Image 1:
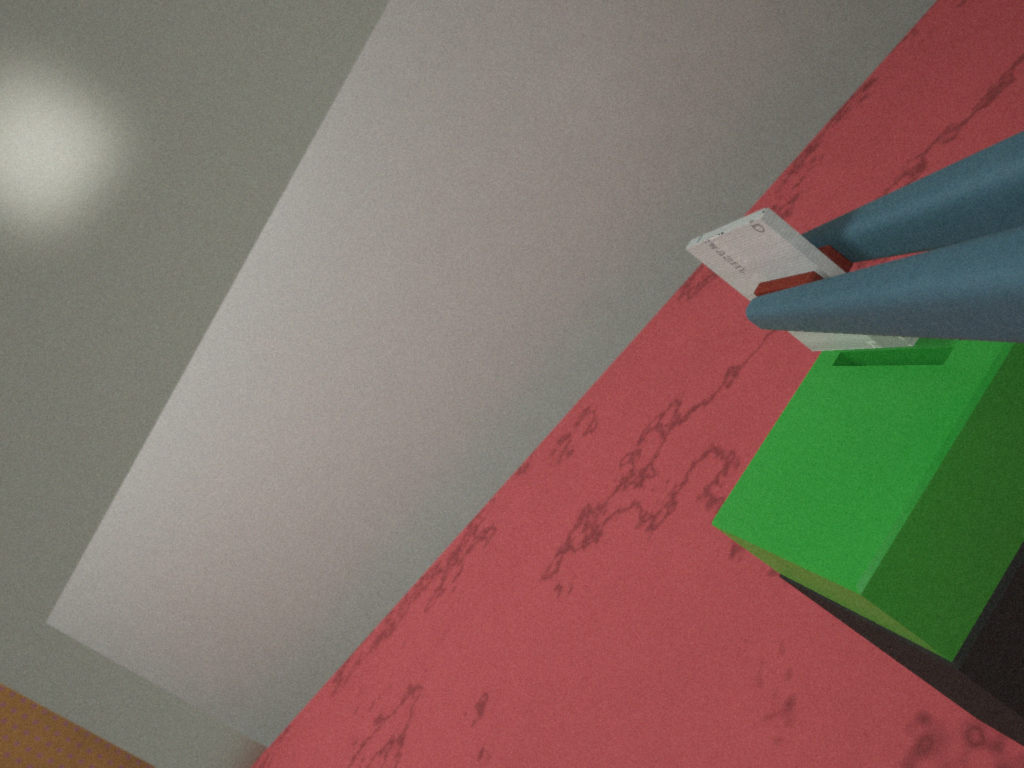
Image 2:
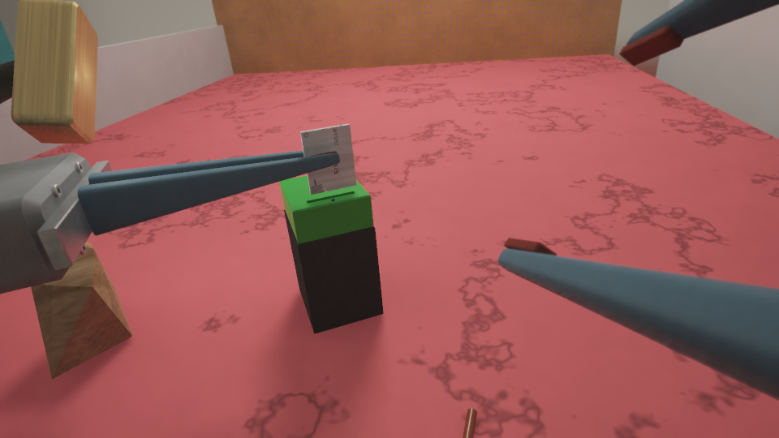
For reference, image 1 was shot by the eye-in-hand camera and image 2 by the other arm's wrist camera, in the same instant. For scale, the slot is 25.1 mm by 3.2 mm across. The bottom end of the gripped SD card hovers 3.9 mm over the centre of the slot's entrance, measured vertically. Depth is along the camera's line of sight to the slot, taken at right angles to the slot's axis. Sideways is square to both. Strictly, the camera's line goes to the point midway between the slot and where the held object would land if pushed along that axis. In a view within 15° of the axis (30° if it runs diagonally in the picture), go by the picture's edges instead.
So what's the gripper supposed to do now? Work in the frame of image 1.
Move the gripped SD card 0.9 mm up in the image and 1.7 mm toward the camera. Then push it straight in.
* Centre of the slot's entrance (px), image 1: (886, 357)
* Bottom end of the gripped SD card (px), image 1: (861, 344)
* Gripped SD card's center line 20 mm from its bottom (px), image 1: (775, 274)
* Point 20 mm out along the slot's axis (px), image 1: (799, 286)
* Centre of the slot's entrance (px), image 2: (331, 197)
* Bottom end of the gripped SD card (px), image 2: (333, 189)
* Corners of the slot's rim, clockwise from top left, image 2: (306, 201), (353, 191), (355, 193), (307, 203)
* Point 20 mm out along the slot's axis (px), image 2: (325, 160)
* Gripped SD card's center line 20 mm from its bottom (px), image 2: (328, 152)
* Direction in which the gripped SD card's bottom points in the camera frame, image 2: [0.07, 0.89, 0.45]
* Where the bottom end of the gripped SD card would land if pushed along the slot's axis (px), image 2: (334, 196)
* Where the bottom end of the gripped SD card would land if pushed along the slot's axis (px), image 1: (877, 357)
